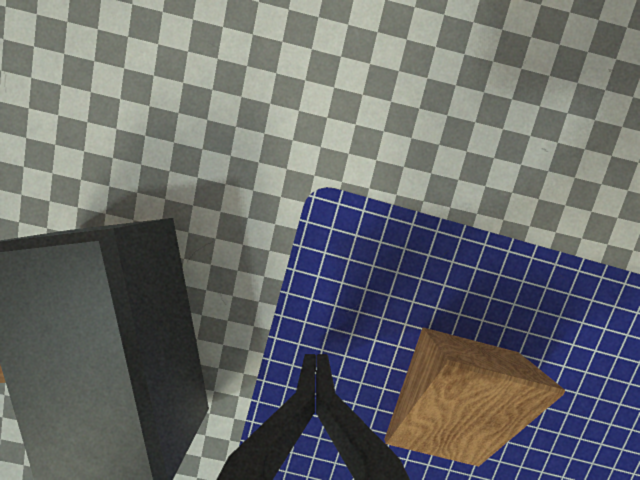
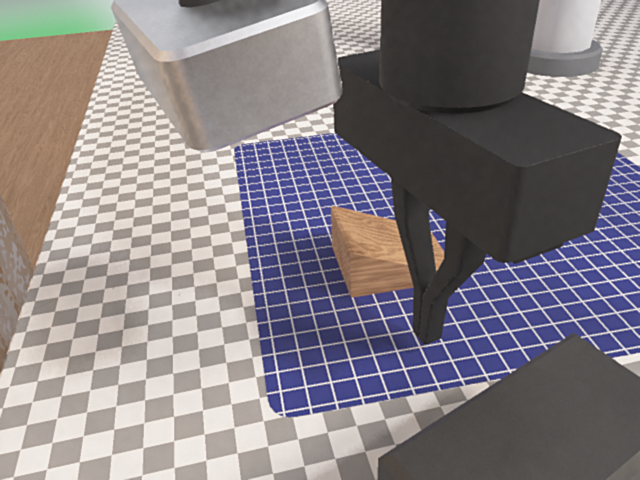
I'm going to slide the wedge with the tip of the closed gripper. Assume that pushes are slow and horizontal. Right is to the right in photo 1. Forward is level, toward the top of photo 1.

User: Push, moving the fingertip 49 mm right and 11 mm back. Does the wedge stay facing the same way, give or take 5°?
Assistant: Yes.

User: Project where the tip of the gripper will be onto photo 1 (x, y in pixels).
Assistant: (428, 387)

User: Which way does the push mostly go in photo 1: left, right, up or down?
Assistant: right
